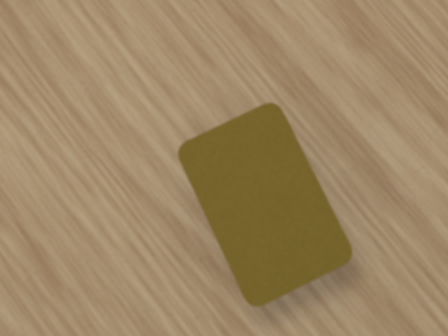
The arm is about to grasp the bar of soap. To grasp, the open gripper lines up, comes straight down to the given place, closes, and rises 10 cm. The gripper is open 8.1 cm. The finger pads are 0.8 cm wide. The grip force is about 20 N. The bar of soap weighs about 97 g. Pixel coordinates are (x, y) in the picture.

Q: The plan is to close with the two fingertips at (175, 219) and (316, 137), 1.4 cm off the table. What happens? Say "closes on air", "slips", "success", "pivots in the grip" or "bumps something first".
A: success
